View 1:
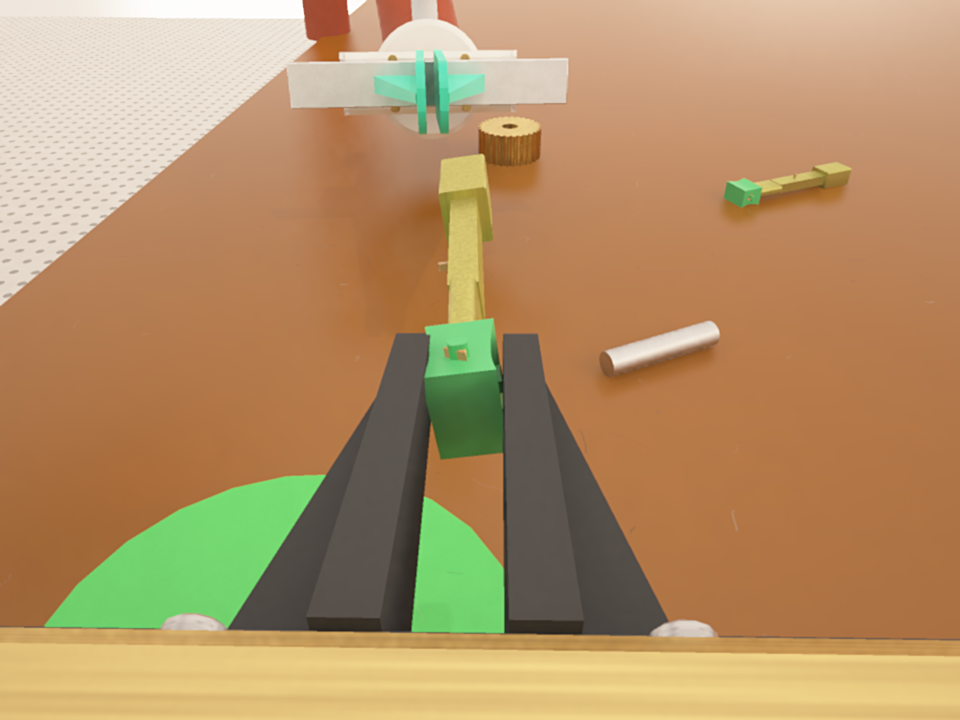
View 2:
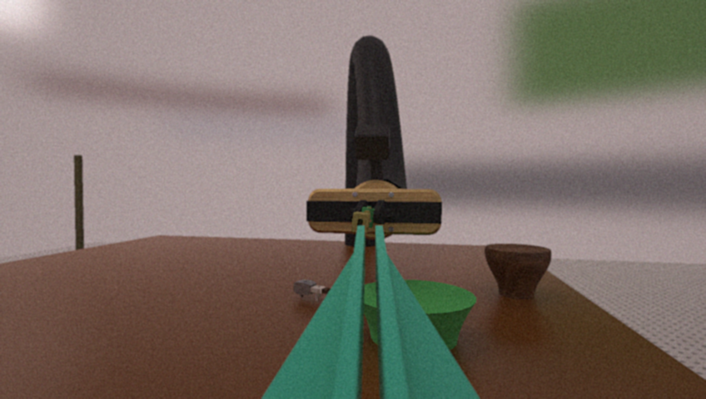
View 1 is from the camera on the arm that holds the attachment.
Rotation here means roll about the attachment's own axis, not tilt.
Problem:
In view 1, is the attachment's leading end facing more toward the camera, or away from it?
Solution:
away
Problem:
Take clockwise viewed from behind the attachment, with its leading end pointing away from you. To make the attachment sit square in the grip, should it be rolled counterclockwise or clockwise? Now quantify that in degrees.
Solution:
clockwise, 7°
